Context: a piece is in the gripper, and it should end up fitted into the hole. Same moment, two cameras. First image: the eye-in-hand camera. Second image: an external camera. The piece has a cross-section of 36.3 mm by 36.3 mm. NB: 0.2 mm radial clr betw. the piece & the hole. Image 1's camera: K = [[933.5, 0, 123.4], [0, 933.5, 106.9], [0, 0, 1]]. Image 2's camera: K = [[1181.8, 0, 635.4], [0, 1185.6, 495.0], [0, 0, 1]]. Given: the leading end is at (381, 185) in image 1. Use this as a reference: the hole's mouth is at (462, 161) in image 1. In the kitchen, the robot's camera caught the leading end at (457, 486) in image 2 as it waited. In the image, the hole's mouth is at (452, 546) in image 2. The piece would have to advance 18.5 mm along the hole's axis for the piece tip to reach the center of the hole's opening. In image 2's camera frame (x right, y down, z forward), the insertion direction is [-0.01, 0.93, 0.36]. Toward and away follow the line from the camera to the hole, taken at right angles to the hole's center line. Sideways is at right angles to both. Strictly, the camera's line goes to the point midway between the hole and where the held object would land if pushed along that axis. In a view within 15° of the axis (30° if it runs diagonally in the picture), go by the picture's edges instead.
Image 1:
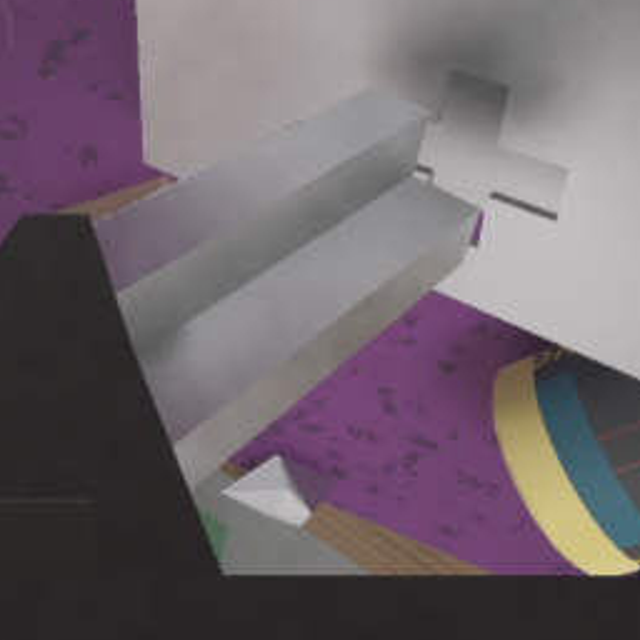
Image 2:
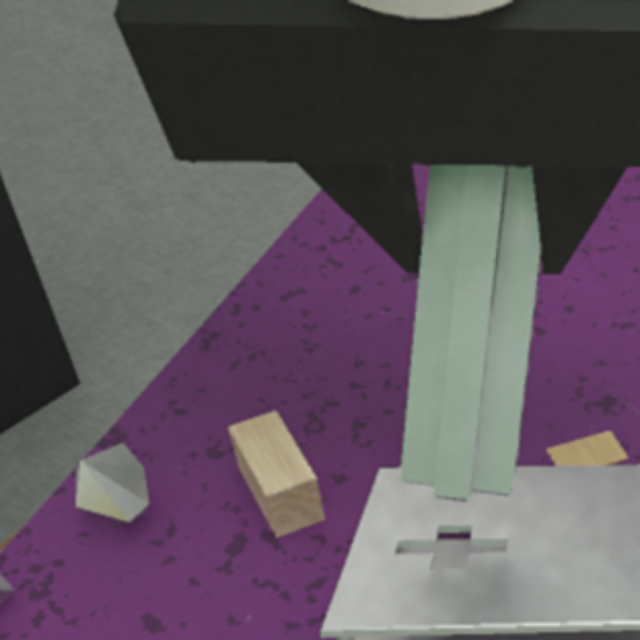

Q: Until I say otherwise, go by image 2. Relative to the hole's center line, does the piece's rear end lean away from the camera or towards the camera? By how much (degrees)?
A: Away, 4°
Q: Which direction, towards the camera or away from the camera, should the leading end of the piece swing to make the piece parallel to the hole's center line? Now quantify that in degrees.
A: Away, 4°
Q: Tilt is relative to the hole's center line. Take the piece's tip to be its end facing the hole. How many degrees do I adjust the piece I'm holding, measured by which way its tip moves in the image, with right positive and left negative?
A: 8°
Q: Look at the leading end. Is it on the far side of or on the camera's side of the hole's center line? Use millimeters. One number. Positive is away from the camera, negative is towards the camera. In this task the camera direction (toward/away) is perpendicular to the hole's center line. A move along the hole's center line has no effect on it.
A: +7.2
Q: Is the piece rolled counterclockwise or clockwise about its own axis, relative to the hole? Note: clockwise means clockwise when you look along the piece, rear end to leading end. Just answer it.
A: Clockwise
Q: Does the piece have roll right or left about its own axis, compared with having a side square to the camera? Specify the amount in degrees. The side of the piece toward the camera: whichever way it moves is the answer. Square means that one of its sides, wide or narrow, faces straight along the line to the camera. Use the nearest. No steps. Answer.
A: Left, 5°
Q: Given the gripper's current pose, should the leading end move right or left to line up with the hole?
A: Left
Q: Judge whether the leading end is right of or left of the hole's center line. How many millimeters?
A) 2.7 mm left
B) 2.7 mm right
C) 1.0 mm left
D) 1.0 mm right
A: B
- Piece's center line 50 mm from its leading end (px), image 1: (198, 302)
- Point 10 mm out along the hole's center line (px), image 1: (439, 186)
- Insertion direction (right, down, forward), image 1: [0.64, -0.43, 0.64]
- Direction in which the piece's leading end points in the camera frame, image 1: [0.71, -0.28, 0.65]
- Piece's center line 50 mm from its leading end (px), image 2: (473, 336)
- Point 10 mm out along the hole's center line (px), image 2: (450, 518)
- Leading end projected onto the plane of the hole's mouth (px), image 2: (459, 537)
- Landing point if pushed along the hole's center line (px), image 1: (426, 139)
